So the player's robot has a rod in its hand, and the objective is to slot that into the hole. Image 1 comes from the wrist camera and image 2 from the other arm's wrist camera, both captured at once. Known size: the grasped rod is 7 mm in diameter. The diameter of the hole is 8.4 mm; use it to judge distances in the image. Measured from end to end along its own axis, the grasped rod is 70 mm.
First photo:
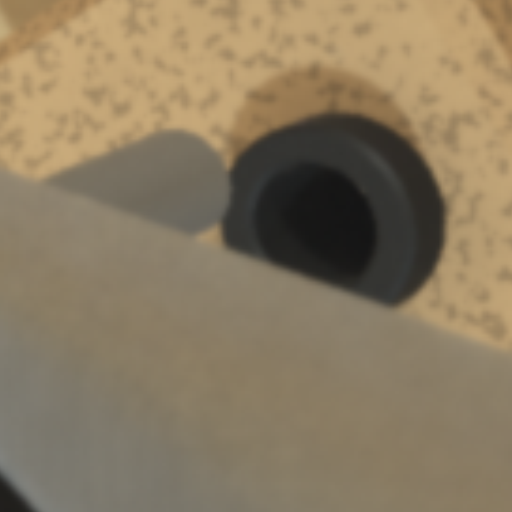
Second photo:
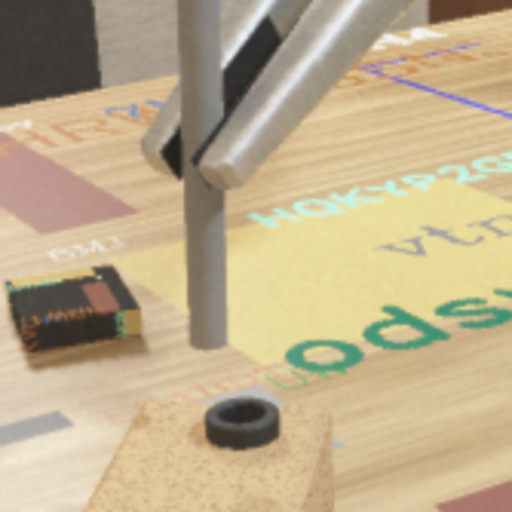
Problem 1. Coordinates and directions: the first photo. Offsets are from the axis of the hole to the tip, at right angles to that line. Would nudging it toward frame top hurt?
Yes
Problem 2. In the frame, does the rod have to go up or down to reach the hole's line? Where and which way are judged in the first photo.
It has to go down in the frame.
